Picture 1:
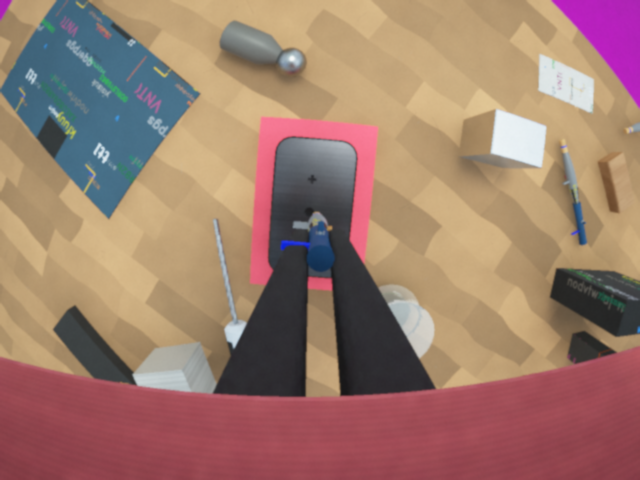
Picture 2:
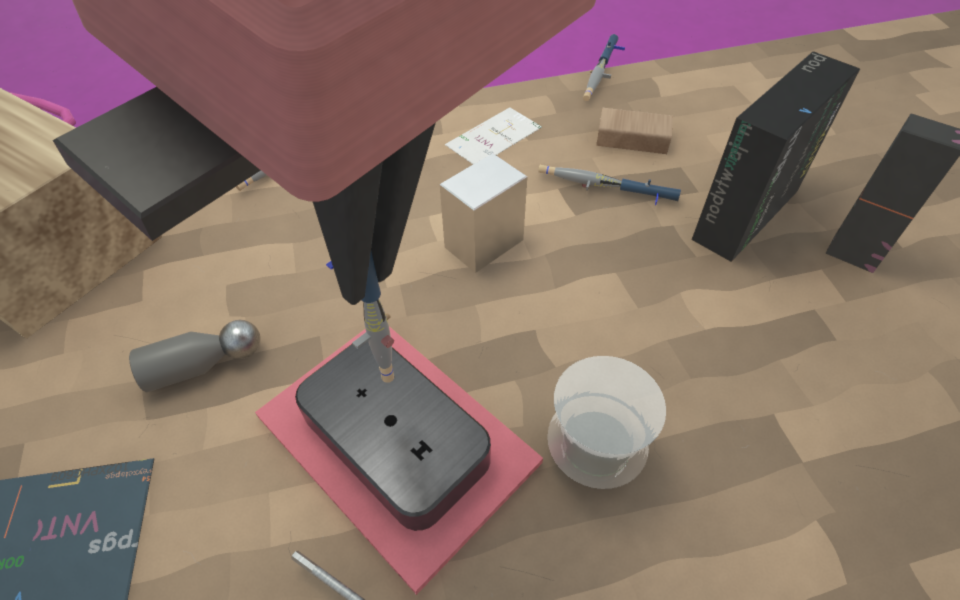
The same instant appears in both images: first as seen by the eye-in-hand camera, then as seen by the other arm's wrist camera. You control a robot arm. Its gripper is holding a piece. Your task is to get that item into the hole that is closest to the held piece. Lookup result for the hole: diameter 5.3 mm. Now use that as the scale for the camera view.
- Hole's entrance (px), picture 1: (309, 212)
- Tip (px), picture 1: (316, 216)
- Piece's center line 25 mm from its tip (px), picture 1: (317, 224)
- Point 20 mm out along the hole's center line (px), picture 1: (308, 216)
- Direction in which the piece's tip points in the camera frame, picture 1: [-0.02, -0.19, 0.98]
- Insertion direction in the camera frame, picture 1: [-0.01, -0.19, 0.98]
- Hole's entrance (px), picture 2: (390, 420)
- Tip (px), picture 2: (388, 377)
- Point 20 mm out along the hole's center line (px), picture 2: (384, 395)
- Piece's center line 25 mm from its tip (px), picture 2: (379, 338)
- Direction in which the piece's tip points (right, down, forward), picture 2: [0.01, 0.63, 0.78]
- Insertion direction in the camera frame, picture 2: [0.02, 0.63, 0.78]
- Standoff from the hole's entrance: 26.8 mm
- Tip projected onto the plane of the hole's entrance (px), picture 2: (396, 412)
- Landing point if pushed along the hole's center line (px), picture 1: (316, 210)

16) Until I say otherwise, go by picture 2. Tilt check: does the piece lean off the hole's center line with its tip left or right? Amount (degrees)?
1 degree left

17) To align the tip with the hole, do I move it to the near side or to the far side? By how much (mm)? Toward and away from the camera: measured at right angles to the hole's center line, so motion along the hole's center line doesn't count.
2.8 mm to the near side

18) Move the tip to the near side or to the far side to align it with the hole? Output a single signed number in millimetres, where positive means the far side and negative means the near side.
-2.8
